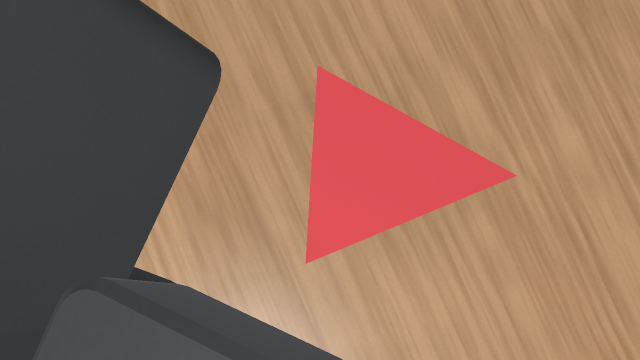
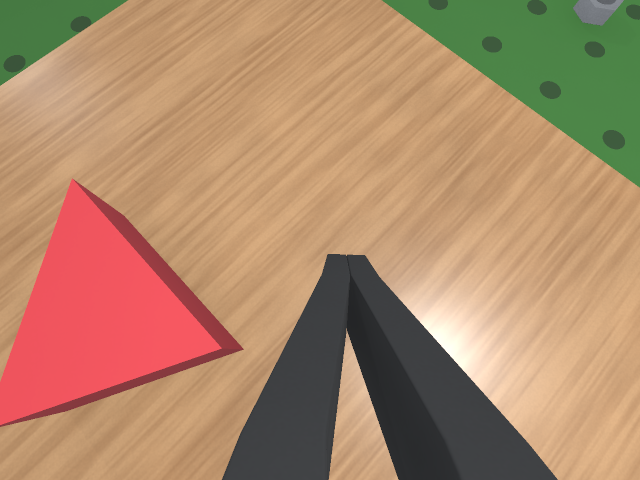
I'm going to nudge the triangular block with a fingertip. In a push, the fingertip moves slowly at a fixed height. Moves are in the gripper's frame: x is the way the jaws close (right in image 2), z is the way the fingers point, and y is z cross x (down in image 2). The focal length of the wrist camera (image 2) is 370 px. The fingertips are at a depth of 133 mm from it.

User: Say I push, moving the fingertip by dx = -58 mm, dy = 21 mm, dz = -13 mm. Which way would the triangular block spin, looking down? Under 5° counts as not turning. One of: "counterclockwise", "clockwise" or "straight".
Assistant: clockwise
